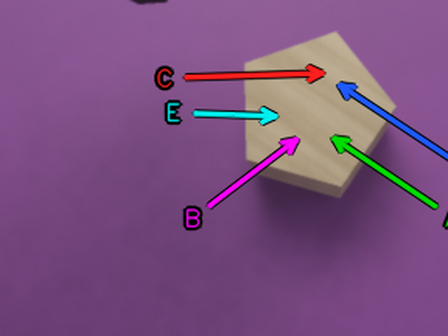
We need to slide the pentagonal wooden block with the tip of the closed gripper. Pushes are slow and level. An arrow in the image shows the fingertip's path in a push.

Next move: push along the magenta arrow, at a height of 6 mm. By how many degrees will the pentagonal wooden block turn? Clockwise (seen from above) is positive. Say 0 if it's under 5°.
0
